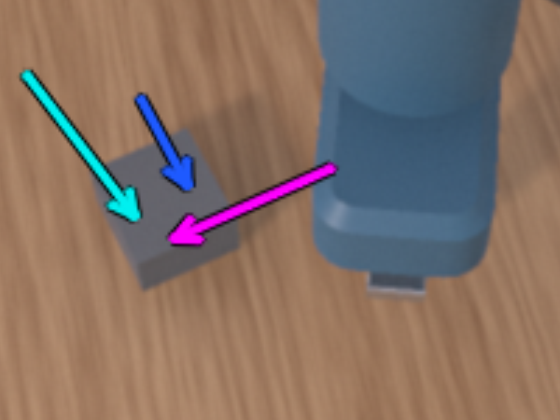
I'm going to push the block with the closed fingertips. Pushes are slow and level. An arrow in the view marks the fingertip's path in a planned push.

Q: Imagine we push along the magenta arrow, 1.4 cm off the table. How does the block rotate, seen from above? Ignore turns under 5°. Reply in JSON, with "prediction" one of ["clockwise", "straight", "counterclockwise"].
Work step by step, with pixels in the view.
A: The push goes from [331, 168] to [174, 238].
In the view, it goes mostly left.
The center of mass is at [165, 209]. Projected to the push's height, it's at [163, 201].
The push's line passes below the center of mass.
Pushing left, below the center of mass, turns it clockwise.
Answer: {"prediction": "clockwise"}
